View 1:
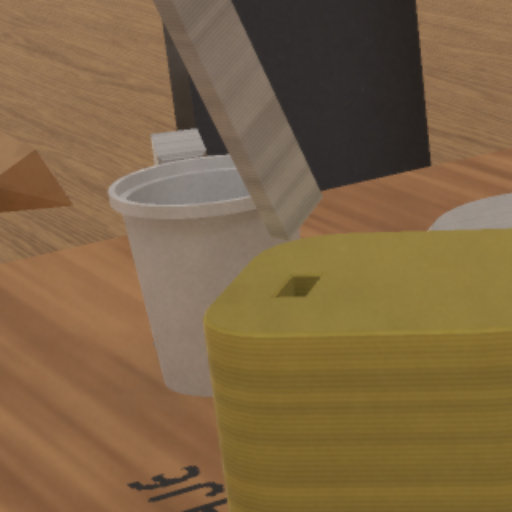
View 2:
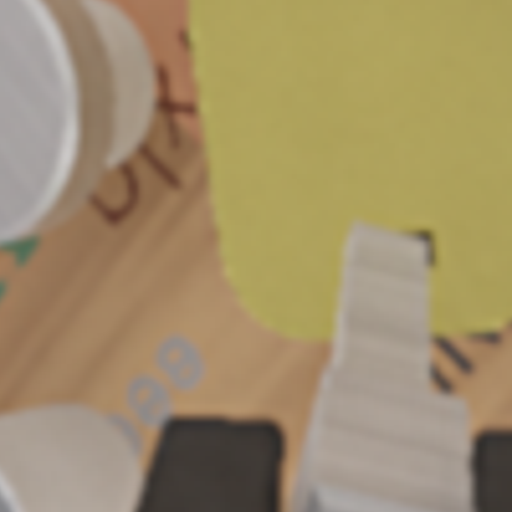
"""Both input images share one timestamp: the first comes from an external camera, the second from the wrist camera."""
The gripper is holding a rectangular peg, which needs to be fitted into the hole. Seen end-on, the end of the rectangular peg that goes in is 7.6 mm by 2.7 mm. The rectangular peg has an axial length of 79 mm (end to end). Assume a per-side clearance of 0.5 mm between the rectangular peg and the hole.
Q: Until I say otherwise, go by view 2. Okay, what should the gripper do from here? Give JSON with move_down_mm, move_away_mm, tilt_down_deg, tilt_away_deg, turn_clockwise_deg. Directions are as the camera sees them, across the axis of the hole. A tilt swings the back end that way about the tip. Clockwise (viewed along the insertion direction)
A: {"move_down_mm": 1.1, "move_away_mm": 4.1, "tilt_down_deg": -15, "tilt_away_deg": 22, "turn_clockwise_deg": -24}
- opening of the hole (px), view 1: (297, 284)
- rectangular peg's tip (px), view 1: (298, 219)
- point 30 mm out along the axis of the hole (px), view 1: (268, 37)
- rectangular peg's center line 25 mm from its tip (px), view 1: (215, 48)
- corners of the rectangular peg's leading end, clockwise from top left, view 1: (305, 196), (324, 199), (290, 242), (272, 239)
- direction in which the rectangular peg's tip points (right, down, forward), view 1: [0.28, 0.70, 0.66]
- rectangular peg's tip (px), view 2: (386, 242)
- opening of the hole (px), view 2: (395, 251)
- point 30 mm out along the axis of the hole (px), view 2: (254, 301)
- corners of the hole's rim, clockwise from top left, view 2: (357, 236), (430, 231), (434, 266), (361, 271)
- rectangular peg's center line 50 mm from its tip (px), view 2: (379, 418)
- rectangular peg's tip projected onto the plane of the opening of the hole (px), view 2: (425, 229)
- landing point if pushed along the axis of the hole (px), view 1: (307, 294)

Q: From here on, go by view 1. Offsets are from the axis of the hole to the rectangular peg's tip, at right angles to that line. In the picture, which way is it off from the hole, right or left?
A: right

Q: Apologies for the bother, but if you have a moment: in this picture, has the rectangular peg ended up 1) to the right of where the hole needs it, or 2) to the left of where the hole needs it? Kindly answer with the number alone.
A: 1
